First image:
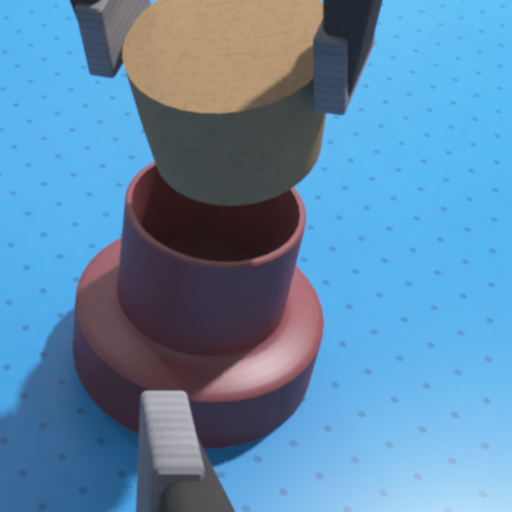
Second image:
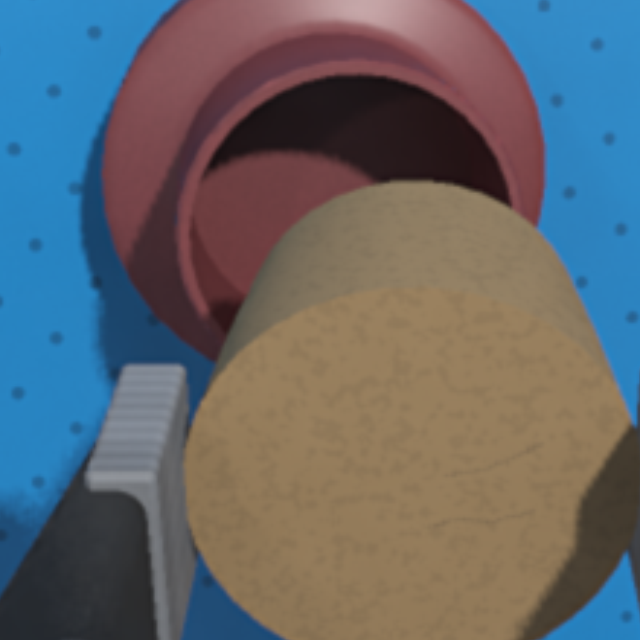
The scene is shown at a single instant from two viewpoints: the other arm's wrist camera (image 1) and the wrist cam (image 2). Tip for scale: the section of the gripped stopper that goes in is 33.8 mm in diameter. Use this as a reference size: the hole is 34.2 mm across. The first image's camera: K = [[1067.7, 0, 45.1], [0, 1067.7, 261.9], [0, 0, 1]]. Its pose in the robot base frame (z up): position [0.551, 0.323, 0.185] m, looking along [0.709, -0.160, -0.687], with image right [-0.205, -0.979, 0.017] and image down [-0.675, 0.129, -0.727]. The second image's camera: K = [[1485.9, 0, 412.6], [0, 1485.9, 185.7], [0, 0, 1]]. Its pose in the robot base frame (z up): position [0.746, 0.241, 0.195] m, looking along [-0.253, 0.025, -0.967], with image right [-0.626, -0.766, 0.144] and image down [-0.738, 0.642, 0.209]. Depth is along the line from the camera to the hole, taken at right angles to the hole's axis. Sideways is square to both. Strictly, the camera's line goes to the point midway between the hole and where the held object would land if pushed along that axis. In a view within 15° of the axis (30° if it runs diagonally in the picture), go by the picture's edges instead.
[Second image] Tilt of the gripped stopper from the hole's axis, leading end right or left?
Right
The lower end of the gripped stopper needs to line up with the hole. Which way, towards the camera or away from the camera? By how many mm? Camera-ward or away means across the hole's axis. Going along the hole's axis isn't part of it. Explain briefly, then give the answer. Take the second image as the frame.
The second image: leading end at (412, 334), hole at (354, 235)
The first image: leading end at (236, 143), hole at (215, 204)
Let g be the gap along the axis, d the offset away from the second image's camera, and s the offset to the right in the second image
s ≈ 1.2 mm
In the second image it looks 10.6 mm out along the axis: 0.26 g + 0.96 d - 0.01 s = 10.6
In the first image it looks 11.8 mm out along the axis: 0.77 g - 0.63 d + 0.09 s = 11.8
Solving: g = 19.8 mm, d = 5.7 mm
=> Towards, 5.7 mm
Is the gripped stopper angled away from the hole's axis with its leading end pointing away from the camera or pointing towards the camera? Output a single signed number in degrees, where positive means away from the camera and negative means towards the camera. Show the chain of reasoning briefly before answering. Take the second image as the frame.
Leading end at (412, 334)
20 mm back along its center line: (412, 456)
If it were straight, that would be at (449, 410)
The difference has a component of 29.7 px away from the camera
At about 11.56 px/mm, that's 29.7 / 11.56 = 2.6 mm
Its back end leans asin(2.6 / 20) = 7° that way, so its leading end points towards the camera
=> -7
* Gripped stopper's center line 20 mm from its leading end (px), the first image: (228, 61)
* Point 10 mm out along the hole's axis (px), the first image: (221, 165)
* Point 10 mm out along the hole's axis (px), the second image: (364, 259)
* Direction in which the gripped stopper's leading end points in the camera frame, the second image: [0.00, -0.40, 0.92]
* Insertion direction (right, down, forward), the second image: [-0.14, -0.21, 0.97]
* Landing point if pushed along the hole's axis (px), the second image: (386, 277)
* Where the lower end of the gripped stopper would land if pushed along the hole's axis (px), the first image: (222, 223)
